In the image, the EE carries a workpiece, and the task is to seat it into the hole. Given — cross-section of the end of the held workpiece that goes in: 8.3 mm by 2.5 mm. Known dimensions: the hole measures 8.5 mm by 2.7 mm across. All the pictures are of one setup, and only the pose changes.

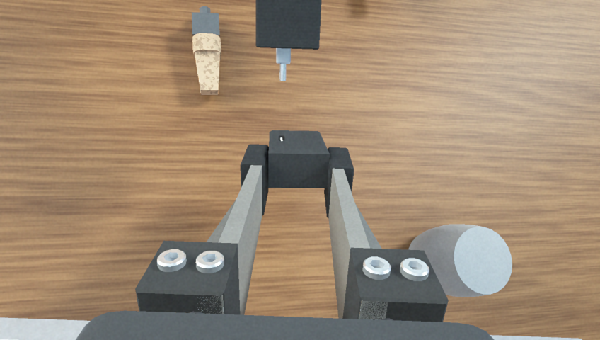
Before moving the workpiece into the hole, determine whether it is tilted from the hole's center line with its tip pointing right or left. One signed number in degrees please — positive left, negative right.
0

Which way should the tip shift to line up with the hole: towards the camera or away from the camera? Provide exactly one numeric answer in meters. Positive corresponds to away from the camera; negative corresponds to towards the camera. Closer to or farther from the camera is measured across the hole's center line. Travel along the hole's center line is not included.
0.0000

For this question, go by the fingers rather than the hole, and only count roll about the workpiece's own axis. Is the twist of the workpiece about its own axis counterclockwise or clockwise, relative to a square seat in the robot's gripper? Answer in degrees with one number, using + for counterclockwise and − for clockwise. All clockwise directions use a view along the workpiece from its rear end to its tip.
0

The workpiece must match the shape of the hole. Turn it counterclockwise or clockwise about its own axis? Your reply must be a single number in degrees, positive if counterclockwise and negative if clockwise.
0

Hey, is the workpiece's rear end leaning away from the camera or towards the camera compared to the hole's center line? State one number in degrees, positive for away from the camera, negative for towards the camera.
0

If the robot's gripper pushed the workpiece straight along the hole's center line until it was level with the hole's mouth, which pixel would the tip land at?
(281, 138)

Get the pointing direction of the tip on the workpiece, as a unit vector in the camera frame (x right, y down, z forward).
[-0.03, 0.94, 0.35]

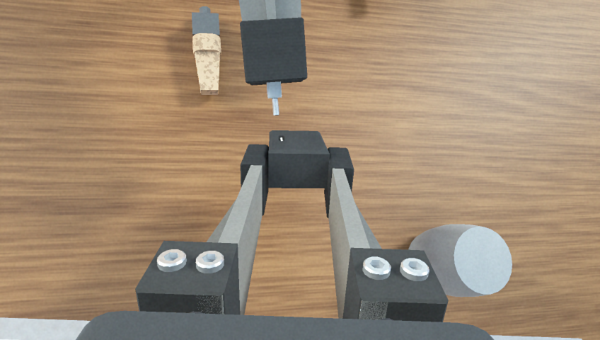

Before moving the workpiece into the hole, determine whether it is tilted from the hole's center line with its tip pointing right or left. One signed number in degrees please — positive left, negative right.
-6

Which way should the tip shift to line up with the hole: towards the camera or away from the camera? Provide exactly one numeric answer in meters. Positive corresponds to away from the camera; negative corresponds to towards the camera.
0.0037

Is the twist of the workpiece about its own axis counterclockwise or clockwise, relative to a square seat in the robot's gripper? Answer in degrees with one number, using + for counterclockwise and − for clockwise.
0

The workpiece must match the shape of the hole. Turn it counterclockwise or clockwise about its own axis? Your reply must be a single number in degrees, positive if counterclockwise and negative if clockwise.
0

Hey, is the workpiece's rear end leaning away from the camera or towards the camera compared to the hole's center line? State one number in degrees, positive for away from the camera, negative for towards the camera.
9

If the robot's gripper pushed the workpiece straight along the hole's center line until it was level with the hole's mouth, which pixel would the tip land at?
(275, 140)

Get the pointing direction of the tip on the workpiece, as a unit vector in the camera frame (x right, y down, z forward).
[0.07, 0.98, 0.19]

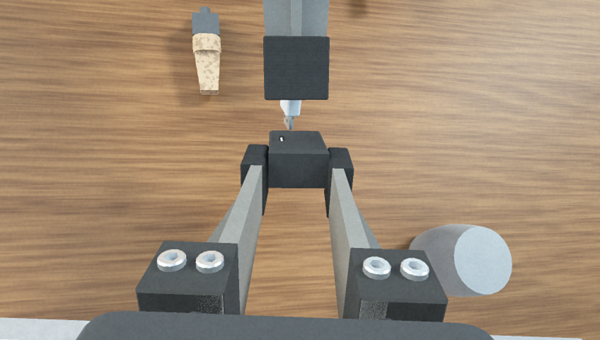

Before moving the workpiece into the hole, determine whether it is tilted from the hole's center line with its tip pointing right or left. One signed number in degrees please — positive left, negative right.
3

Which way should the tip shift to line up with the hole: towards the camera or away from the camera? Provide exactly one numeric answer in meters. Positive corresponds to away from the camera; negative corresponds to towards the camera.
0.0023

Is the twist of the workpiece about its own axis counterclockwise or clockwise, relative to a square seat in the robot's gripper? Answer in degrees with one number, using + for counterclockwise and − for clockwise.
15

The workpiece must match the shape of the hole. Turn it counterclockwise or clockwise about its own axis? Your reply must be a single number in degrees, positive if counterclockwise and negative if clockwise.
-14

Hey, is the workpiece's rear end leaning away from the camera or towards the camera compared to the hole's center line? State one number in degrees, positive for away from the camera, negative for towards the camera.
-13

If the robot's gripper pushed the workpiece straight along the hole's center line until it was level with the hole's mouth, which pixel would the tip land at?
(287, 139)

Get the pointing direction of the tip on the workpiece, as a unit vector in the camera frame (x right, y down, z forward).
[-0.10, 0.83, 0.55]

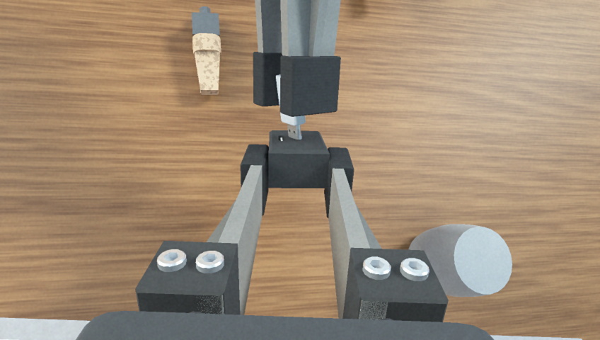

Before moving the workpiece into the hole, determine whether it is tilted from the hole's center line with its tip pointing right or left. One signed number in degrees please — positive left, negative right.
-8

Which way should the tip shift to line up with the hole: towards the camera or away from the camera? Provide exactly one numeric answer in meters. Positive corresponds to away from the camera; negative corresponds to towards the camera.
0.0007

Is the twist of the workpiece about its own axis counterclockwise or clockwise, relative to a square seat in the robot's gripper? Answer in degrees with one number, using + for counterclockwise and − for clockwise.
0

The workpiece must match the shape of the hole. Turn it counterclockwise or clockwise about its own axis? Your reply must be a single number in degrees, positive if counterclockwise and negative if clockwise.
-31

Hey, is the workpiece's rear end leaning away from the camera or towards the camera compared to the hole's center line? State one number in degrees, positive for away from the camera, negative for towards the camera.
-2

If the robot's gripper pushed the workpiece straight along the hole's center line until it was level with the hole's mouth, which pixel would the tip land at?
(295, 138)

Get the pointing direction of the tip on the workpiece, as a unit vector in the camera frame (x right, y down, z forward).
[0.10, 0.92, 0.38]

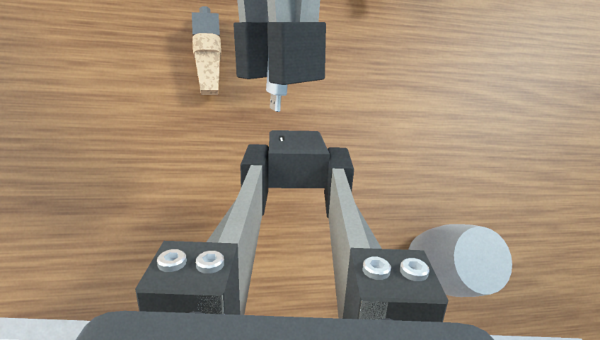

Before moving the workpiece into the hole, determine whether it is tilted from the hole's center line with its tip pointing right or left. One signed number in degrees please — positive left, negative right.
4

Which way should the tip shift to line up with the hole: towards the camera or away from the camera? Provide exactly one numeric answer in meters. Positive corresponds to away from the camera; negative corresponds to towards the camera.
0.0002

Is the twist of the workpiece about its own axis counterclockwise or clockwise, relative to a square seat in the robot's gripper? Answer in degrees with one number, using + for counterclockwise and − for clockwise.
-20

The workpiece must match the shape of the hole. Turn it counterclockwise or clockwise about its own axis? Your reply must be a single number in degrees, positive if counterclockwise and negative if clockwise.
-19

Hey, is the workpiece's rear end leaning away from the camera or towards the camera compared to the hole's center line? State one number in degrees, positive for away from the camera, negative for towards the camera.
1

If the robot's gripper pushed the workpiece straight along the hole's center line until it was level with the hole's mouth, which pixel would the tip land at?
(274, 138)

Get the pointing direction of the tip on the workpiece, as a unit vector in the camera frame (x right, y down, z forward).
[-0.09, 0.94, 0.32]

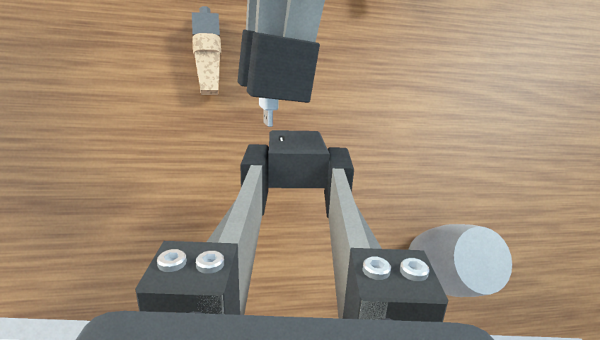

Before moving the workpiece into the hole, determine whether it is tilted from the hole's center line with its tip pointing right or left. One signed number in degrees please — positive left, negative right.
0

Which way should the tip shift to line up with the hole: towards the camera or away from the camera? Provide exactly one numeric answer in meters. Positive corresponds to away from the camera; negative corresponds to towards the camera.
0.0062

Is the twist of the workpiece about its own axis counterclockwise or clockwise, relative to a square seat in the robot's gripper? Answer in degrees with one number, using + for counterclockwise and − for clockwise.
0

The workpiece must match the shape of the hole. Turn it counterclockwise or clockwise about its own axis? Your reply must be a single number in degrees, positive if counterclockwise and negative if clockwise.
-14

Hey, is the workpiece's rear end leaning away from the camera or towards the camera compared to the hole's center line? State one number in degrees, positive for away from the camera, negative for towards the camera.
0

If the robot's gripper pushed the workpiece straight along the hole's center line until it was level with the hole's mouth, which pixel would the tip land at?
(268, 141)

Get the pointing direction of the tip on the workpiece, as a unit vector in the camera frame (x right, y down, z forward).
[-0.03, 0.94, 0.35]

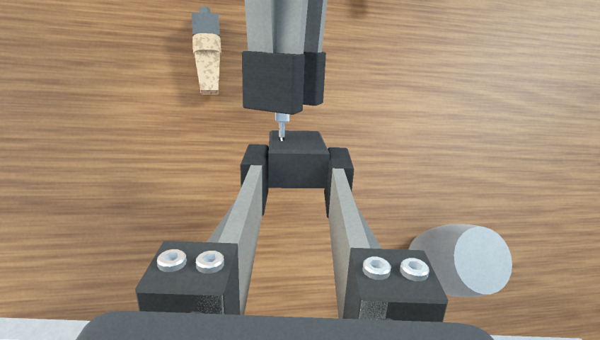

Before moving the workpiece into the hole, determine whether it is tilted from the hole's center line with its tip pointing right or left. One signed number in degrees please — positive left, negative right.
0

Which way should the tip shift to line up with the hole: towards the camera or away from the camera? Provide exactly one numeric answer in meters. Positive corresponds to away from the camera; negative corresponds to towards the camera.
0.0000

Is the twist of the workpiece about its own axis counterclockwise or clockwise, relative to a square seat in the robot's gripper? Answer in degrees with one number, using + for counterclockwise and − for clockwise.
29

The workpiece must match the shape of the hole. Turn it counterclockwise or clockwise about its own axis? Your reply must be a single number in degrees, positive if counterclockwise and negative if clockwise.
0

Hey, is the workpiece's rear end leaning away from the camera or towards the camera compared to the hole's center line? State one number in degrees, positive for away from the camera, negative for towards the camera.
0

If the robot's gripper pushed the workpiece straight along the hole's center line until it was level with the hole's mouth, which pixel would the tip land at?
(281, 138)

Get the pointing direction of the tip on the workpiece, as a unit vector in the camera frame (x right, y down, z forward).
[-0.04, 0.94, 0.35]

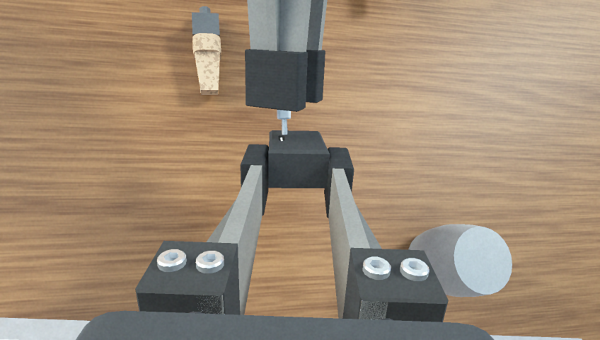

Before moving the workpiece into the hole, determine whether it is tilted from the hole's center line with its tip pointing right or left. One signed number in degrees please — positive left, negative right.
-4

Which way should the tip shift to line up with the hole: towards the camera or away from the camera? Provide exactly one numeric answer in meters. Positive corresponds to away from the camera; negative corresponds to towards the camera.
-0.0007

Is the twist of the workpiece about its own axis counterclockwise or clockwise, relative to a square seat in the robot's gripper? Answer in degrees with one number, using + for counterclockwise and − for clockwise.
25

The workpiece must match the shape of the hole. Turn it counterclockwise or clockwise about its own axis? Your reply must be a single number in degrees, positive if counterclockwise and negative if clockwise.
1

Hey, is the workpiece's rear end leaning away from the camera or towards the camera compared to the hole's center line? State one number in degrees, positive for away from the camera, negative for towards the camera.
5

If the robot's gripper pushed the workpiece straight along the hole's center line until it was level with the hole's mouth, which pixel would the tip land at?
(284, 137)

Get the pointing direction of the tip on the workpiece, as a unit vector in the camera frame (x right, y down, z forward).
[0.03, 0.96, 0.27]
